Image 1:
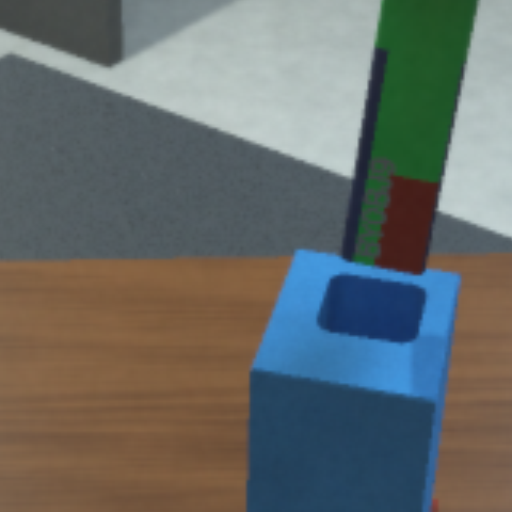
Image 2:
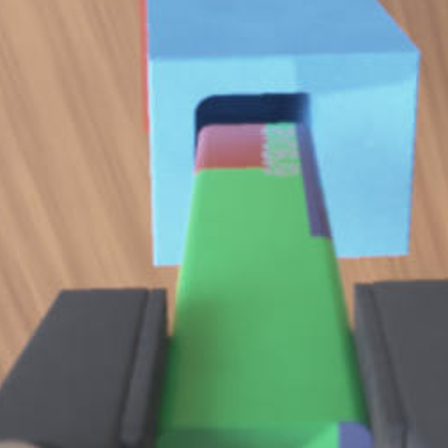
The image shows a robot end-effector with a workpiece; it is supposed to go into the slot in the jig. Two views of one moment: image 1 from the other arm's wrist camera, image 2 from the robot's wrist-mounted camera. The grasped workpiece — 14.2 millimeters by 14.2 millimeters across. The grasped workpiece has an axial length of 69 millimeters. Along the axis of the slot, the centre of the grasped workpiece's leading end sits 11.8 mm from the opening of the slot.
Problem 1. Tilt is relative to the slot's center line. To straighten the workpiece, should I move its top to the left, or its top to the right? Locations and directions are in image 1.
Top to the left
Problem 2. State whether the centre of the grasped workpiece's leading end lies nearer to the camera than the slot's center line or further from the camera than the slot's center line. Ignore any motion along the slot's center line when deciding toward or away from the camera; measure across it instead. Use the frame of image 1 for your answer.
Further
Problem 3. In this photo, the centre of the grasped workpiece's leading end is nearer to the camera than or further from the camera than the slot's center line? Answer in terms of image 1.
Further
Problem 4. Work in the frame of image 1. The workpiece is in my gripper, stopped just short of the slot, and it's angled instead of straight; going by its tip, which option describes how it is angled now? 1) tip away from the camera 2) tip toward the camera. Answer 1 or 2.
2
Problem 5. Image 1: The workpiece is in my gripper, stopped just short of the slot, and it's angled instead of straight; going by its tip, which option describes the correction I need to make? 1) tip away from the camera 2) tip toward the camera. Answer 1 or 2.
1
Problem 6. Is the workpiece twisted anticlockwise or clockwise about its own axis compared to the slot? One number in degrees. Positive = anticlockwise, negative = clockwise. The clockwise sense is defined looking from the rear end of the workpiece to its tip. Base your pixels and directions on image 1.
1.4
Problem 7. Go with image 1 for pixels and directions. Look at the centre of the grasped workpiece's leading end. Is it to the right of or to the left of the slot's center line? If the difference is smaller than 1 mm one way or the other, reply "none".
Right
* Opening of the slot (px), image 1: (372, 307)
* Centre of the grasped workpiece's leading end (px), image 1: (386, 248)
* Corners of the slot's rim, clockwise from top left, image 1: (332, 271), (429, 286), (415, 346), (312, 329)
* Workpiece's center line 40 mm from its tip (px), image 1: (426, 25)
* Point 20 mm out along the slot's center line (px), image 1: (380, 209)
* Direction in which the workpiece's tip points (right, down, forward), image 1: [-0.11, 0.87, 0.48]
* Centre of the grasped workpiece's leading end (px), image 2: (257, 178)
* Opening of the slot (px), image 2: (258, 153)
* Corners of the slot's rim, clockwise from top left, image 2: (193, 94), (323, 91), (319, 210), (194, 214)
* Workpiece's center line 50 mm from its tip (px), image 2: (262, 376)
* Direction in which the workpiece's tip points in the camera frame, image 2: [-0.02, -0.28, 0.96]
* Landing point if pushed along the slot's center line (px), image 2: (248, 145)
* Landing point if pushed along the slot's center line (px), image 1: (381, 304)
